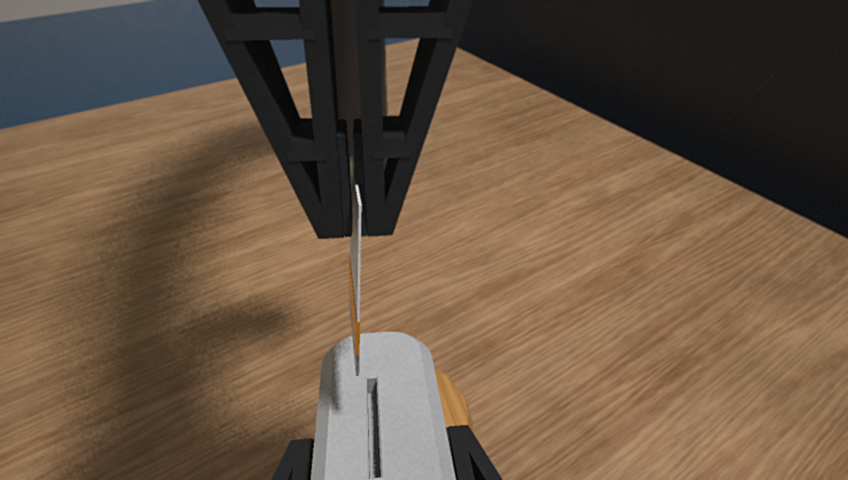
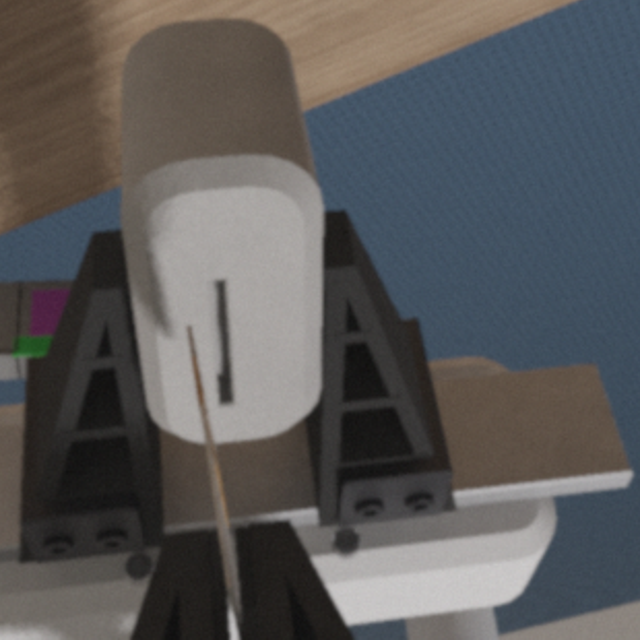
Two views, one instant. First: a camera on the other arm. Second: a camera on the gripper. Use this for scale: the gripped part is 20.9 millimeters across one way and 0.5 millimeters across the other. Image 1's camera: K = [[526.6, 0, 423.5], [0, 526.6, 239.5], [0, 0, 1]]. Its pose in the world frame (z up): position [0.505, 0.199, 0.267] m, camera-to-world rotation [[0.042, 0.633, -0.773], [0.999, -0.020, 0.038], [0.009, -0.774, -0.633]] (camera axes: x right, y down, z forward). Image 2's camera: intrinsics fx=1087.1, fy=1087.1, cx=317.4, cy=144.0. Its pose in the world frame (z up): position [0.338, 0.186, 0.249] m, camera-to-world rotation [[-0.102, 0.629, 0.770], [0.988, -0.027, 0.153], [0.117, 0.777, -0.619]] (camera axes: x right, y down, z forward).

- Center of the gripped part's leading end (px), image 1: x=353, y=334
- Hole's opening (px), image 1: x=373, y=421
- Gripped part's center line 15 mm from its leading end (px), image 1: x=354, y=257
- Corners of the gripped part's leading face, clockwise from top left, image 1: x=348, y=302, x=351, y=302, x=359, y=374, x=355, y=374
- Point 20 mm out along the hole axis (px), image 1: x=367, y=324
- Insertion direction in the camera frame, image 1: [0.00, 0.89, 0.45]
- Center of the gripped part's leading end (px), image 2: x=202, y=391
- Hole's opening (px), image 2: x=222, y=346
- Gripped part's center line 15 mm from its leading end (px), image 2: x=221, y=513
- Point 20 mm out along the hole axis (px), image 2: x=235, y=490
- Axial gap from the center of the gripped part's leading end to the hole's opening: 13 mm
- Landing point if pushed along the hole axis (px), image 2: x=196, y=304
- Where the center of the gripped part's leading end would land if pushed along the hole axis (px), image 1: x=357, y=390

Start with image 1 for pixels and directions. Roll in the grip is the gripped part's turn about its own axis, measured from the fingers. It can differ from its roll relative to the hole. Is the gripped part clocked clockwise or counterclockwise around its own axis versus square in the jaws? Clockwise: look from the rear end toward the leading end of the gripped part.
Counterclockwise

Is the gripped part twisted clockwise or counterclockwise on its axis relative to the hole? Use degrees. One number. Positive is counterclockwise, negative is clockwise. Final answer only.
4

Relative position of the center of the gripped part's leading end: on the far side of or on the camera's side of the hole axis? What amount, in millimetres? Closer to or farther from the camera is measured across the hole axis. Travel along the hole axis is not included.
8 mm to the far side

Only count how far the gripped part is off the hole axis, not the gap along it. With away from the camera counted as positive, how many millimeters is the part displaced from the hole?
8 mm

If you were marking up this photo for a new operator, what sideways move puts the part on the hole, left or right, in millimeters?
Right, 2 mm
